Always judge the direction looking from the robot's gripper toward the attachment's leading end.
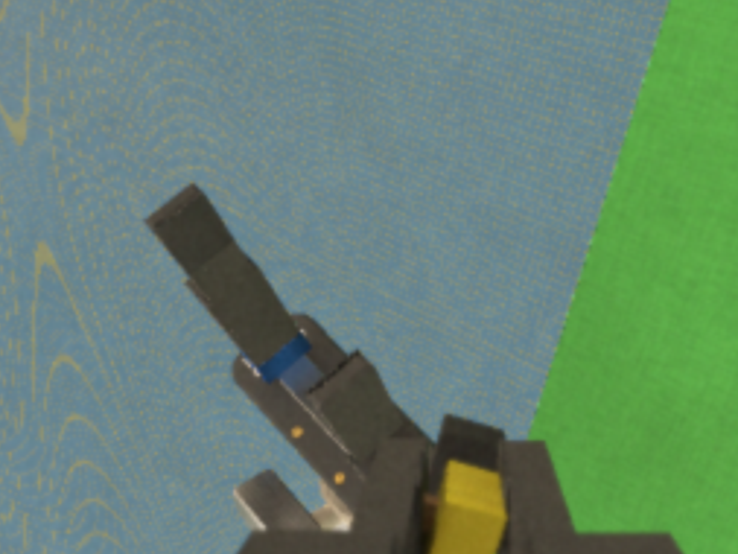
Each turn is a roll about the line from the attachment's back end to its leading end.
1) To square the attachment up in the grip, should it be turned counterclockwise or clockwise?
counterclockwise
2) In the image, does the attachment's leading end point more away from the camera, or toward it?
away
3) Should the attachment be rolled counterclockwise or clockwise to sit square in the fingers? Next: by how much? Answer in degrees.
counterclockwise, 16 degrees
